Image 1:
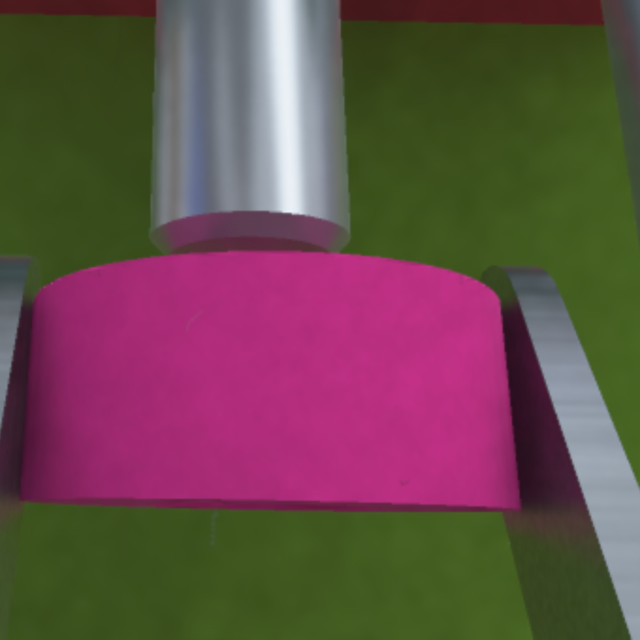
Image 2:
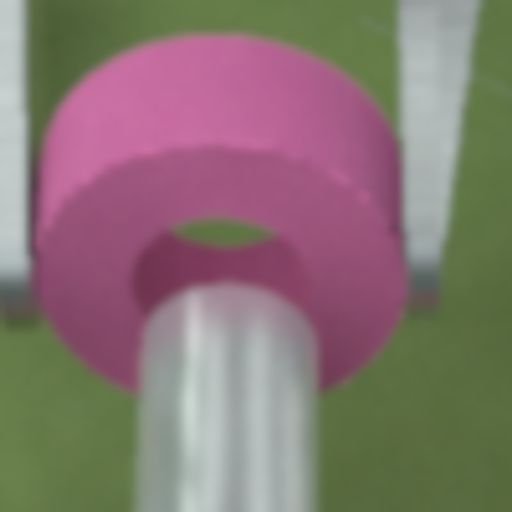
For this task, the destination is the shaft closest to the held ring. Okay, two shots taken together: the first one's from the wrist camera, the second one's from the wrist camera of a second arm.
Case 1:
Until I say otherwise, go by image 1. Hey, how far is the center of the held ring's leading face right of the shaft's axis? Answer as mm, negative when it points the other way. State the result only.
1.0

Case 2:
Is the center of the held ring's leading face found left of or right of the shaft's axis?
Right

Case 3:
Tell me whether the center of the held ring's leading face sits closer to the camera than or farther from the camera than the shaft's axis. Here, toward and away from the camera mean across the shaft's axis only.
Closer

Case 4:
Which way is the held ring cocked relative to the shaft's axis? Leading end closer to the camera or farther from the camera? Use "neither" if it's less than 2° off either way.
neither
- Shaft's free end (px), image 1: (249, 258)
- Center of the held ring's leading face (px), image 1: (261, 308)
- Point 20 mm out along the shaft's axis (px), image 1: (252, 504)
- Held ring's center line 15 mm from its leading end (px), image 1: (264, 501)
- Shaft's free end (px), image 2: (230, 336)
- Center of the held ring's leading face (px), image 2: (221, 285)
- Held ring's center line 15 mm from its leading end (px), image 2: (224, 182)
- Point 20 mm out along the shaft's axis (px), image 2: (233, 198)
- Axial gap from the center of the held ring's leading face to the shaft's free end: 4.8 mm
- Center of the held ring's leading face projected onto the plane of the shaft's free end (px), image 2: (220, 319)
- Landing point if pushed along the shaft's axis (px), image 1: (261, 251)
